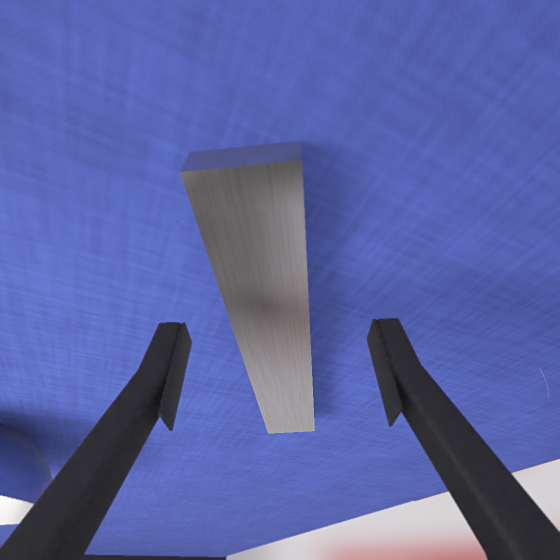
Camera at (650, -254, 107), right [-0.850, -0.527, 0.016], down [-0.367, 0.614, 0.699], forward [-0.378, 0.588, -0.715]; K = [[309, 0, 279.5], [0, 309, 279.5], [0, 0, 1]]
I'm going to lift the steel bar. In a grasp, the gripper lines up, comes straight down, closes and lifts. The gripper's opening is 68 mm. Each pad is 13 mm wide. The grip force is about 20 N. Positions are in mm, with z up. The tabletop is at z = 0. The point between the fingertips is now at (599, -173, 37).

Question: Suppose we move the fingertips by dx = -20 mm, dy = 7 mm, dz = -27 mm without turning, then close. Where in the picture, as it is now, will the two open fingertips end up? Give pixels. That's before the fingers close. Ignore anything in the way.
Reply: (235, 306) and (378, 304)

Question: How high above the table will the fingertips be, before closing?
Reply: 11 mm

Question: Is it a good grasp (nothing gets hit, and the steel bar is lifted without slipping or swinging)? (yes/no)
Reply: no

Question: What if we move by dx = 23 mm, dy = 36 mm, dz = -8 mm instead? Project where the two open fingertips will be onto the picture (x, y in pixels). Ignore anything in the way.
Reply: (112, 343) and (269, 340)
